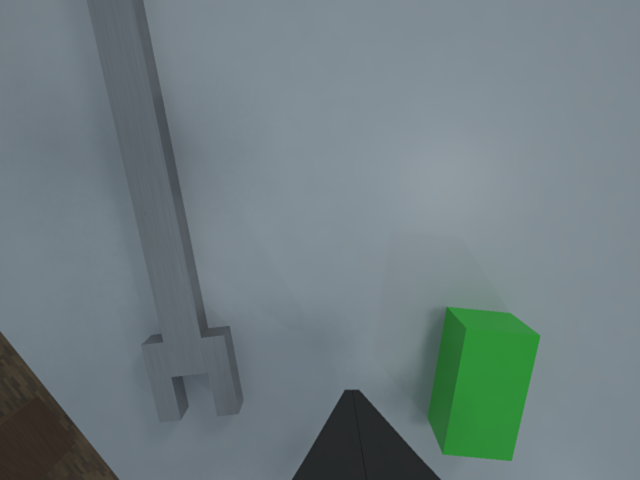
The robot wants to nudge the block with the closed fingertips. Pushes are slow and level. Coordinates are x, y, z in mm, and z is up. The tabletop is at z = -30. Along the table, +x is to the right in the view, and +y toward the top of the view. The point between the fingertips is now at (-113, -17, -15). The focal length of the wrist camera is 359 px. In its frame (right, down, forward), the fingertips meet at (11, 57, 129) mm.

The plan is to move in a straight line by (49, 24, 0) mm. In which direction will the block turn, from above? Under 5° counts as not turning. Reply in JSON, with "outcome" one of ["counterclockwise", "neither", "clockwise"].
{"outcome": "clockwise"}
